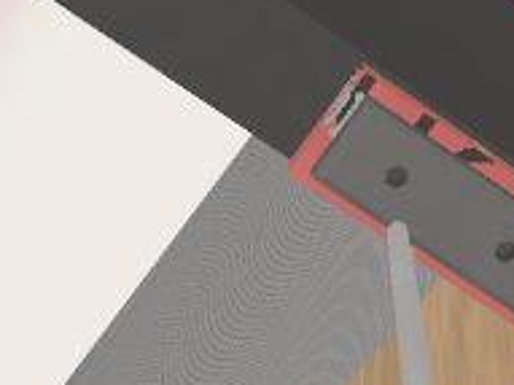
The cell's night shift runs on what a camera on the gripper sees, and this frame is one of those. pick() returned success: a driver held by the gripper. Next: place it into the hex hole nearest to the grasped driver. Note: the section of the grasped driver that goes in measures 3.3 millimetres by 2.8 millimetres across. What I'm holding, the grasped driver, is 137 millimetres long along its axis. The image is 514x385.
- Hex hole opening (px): [396, 177]
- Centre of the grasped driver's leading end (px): [397, 230]
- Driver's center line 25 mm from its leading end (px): [406, 298]
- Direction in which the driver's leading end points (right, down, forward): [0.07, -0.50, 0.86]
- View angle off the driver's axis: 21 deg
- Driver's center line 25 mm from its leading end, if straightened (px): [410, 298]
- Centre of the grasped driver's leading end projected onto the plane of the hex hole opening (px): [384, 165]

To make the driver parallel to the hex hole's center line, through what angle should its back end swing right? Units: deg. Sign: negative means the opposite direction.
1

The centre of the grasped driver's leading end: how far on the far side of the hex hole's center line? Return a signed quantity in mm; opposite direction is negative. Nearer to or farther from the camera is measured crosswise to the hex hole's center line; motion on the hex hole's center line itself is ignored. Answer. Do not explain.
-2

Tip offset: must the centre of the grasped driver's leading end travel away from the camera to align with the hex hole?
Yes

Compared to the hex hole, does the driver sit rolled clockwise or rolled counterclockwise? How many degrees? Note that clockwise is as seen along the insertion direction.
Hard to tell from this view: probably between 14 deg counterclockwise and 47 deg counterclockwise. A closer look or another angle would help.

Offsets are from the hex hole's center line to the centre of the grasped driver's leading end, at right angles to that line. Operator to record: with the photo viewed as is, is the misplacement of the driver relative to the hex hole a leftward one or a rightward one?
Leftward
